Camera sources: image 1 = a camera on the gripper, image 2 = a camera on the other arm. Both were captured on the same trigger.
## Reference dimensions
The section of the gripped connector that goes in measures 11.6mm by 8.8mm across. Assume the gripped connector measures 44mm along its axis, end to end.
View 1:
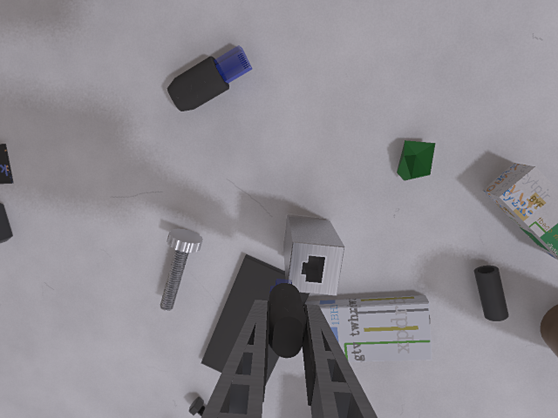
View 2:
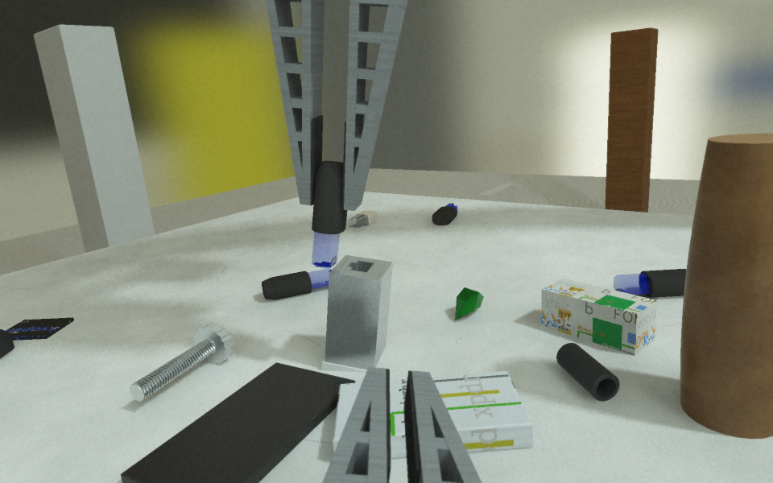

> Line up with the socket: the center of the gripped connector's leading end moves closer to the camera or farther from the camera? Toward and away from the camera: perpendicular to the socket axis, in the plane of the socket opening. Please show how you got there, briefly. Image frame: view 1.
View 1: tip at [282, 291], socket at [315, 269]
View 2: tip at [325, 265], socket at [362, 266]
Let g be the gap along the axis, d the offset away from view 1's camera, and s the offset to the right in view 1
s ≈ -15.7 mm
In view 1 it looks 5.7 mm out along the axis: 0.4 g + 0.91 d + 0.11 s = 5.7
In view 2 it looks -0.4 mm out along the axis: 0.94 g - 0.35 d + 0.01 s = -0.4
Solving: g = 2.4 mm, d = 7.1 mm
Answer: Closer
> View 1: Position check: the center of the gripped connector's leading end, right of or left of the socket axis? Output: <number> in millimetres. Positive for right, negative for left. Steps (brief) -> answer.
Tip at [282, 291], socket at [315, 269]
Gap along the axis ≈ 2.4 mm
Pushed straight in, it lands at [282, 289]
Its miss has a component of 35.5 px left
Scale that way ≈ 2.26 px/mm
Offset = 35.5 / 2.26 = 15.7 mm
Answer: -15.7
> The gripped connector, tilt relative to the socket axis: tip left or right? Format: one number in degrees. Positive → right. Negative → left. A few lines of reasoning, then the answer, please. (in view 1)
Tip at [282, 291]
30 mm back along its center line: [285, 320]
If it were straight, that would be at [284, 329]
The difference has a component of 2.9 px right
At about 2.8 px/mm, that's 2.9 / 2.8 = 1.0 mm
Its rear end leans asin(1.0 / 30) = 2° that way, so its tip points left
Answer: -2
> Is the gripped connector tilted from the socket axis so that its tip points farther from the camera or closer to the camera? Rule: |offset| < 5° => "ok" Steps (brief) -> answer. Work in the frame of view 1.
If it were straight, the gripped connector would be seen about 26° from end-on
It's seen about 19° from end-on
Its rear end leans 26 - 19 = 7° closer to the camera, so its tip points farther from the camera
Answer: Farther
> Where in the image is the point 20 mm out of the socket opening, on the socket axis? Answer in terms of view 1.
[320, 289]
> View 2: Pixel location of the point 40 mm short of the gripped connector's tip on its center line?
[334, 170]
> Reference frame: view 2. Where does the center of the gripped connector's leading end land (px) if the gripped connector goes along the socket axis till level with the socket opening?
[325, 270]
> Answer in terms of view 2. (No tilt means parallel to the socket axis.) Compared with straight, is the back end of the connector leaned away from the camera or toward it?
Away from the camera
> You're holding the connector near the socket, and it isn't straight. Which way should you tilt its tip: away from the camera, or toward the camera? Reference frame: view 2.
away
